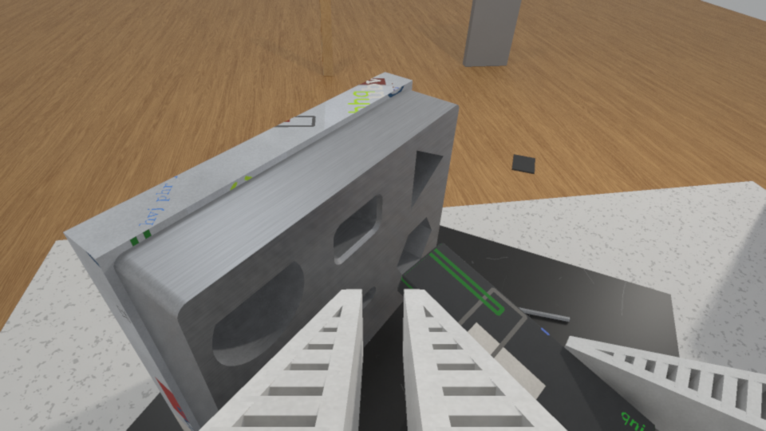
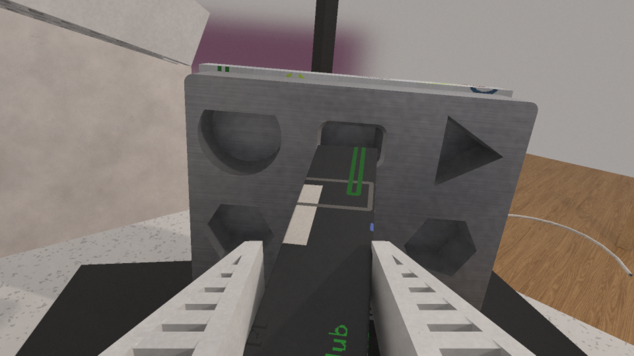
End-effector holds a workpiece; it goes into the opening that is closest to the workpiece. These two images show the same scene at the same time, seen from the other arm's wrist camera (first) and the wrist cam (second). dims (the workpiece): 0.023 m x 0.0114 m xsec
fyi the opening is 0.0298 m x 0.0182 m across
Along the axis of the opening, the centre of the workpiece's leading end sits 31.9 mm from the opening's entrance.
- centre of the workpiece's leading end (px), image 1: (418, 265)
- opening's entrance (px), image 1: (359, 228)
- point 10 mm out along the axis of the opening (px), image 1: (378, 238)
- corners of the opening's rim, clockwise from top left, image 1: (335, 231), (380, 194), (379, 226), (337, 264)
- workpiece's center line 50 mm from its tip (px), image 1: (527, 364)
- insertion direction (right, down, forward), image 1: [-0.82, -0.39, 0.42]
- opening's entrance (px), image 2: (351, 145)
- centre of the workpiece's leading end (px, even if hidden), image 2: (347, 158)
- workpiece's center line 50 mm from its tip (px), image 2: (330, 245)
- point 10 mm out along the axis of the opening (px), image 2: (353, 150)
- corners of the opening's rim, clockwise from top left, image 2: (322, 123), (385, 128), (379, 165), (318, 160)
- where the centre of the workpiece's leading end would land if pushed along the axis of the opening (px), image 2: (341, 139)
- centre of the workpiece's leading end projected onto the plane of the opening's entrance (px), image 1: (352, 230)
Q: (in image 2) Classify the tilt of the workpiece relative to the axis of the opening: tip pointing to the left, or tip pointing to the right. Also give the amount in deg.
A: right, 9 degrees
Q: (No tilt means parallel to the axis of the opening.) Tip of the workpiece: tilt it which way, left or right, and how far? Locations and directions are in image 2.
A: 9° to the left
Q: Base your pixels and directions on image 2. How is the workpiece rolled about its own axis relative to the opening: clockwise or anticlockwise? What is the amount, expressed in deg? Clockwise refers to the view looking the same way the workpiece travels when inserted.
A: anticlockwise, 5 degrees
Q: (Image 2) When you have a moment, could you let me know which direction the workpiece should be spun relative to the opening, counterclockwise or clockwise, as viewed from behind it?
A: Clockwise
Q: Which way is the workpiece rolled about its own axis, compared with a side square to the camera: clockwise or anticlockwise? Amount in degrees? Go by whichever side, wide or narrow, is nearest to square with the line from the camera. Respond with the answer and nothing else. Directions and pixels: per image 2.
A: anticlockwise, 8 degrees
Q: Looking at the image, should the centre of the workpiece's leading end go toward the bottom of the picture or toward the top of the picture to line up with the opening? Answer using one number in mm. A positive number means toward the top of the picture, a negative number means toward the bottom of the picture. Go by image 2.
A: -3
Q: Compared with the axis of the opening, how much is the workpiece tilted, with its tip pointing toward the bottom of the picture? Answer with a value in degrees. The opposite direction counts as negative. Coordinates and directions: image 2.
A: -12
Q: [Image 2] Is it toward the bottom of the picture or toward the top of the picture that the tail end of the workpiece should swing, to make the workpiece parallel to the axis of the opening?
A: up
